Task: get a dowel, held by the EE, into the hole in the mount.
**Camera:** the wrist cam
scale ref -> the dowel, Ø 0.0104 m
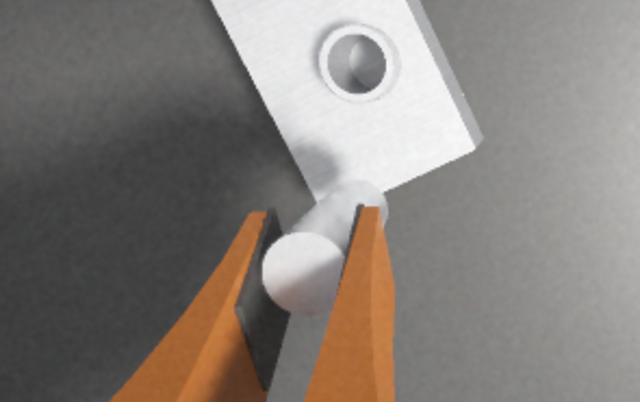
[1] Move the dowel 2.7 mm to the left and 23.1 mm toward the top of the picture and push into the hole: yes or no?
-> No. Tilt the dowel's back end 3.5° to the left, pivoting on its tip. Then make that move, and push it straight in.
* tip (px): (356, 210)
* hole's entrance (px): (356, 64)
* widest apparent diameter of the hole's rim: 62 px
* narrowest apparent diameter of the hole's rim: 58 px
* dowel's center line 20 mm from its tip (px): (338, 233)
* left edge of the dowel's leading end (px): (325, 210)
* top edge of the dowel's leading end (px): (355, 179)
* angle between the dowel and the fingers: 26.0°
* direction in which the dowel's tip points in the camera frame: [-0.05, -0.26, 0.96]
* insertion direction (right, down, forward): [0.01, -0.26, 0.97]
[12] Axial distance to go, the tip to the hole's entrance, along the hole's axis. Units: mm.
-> Unclear when looking along the axis: about 12 to 31 mm. A look from the side would settle it.
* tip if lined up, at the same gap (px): (332, 66)
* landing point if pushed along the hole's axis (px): (377, 192)
